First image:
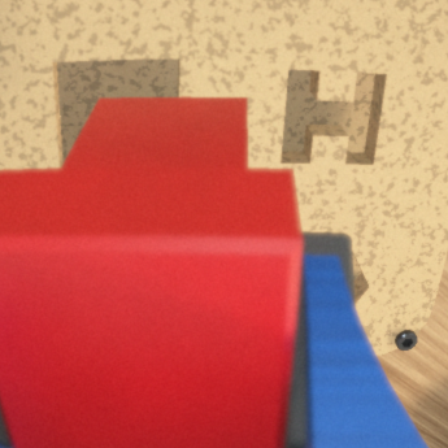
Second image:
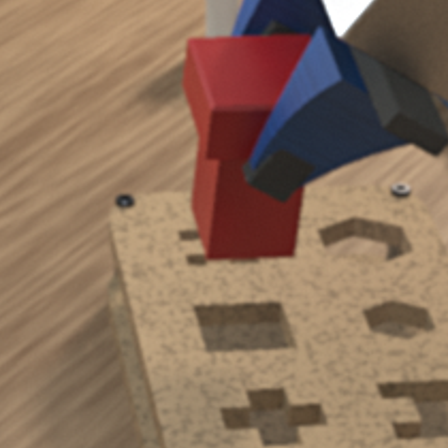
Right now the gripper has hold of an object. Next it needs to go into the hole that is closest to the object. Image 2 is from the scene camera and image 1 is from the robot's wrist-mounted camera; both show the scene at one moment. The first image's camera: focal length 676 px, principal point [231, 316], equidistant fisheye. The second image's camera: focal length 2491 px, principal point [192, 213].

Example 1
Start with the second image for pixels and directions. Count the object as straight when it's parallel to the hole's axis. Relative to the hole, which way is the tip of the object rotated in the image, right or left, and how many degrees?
Left, 3 degrees
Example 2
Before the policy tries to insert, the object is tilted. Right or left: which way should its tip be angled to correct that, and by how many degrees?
Right, 3 degrees
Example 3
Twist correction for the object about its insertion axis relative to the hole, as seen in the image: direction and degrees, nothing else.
clockwise 2°
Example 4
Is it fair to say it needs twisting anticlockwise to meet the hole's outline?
No
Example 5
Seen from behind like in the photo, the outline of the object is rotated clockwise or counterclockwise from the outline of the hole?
counterclockwise
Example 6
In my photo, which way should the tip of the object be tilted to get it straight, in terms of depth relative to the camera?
Toward the camera
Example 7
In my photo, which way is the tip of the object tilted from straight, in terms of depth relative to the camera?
Away from the camera
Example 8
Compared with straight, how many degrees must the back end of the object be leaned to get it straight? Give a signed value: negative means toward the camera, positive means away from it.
+8°
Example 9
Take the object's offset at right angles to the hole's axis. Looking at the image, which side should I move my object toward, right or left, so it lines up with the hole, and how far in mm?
Right, 2.1 mm
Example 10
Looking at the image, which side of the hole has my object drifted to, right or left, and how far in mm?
Left, 2.1 mm
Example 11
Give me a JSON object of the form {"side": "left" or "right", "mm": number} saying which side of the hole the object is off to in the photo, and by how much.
{"side": "left", "mm": 2.1}
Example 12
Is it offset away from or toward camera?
Away
